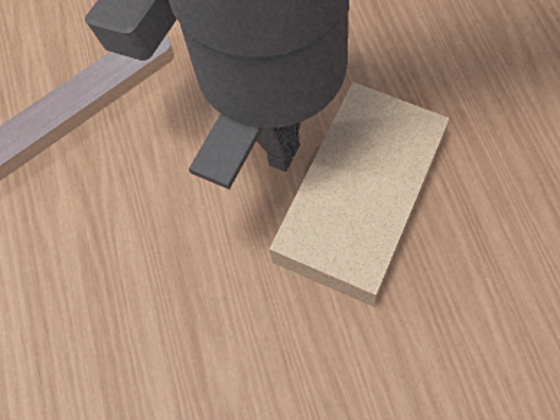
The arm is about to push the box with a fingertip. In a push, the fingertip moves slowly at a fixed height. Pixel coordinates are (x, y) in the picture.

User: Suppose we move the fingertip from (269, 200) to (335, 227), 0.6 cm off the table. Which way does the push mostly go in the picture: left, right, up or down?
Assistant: right

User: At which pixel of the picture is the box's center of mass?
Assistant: (362, 189)

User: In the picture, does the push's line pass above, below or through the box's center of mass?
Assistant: Below it

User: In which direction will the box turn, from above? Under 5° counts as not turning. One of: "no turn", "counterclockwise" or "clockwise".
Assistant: counterclockwise
